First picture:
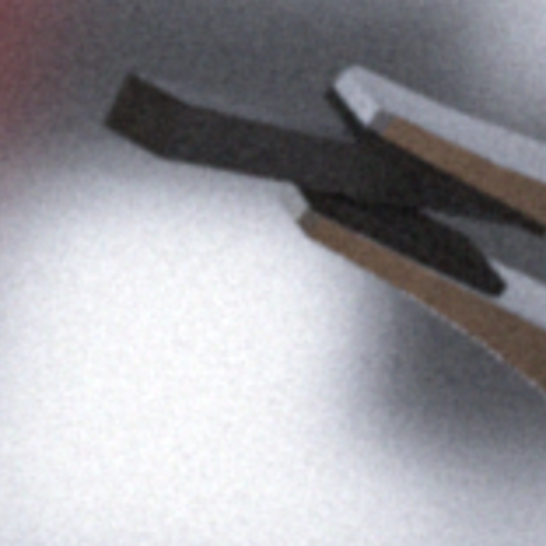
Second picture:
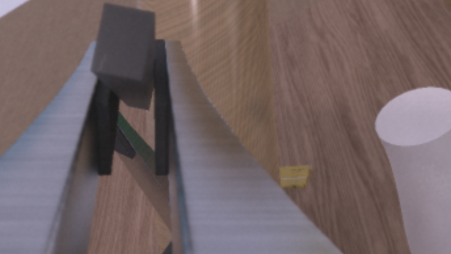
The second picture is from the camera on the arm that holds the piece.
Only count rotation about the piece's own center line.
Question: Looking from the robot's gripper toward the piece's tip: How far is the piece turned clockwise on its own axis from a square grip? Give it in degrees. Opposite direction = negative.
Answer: 12
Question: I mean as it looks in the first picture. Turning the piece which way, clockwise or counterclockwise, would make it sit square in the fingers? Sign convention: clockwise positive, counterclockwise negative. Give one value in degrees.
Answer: 12
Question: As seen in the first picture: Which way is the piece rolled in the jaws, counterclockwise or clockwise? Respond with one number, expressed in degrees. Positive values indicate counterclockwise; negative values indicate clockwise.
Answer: 12
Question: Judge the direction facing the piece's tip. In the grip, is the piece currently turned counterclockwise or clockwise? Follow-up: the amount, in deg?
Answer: counterclockwise, 12°
